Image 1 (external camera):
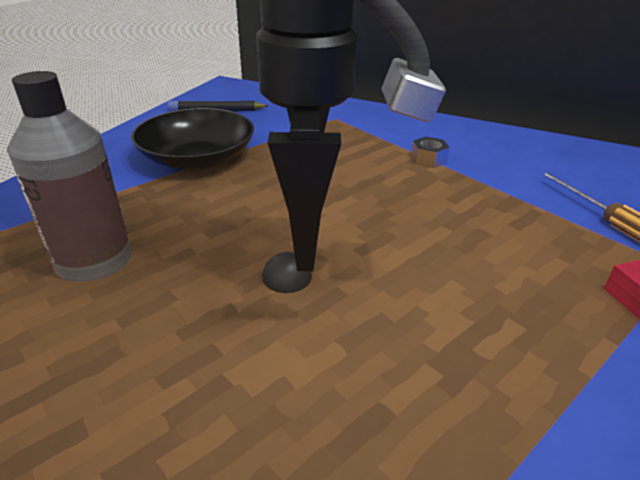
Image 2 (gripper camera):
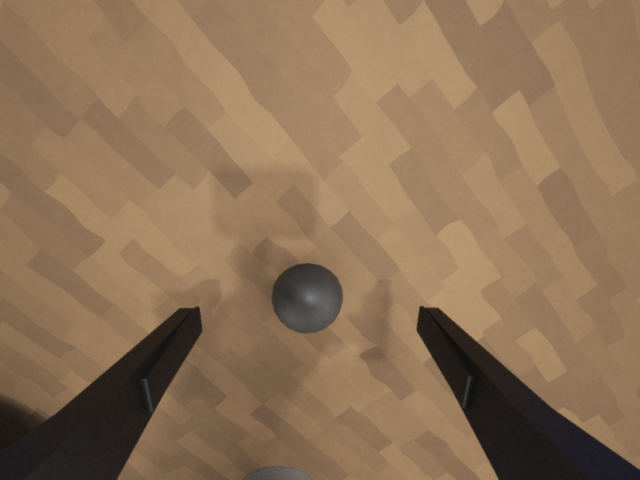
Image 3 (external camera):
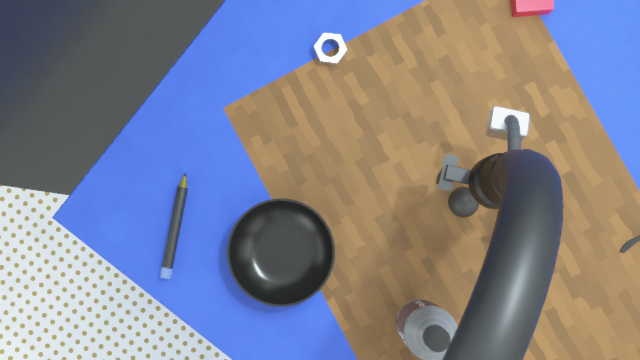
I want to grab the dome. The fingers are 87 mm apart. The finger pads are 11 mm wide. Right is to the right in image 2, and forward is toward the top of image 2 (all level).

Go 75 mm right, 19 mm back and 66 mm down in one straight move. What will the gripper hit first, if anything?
The dome
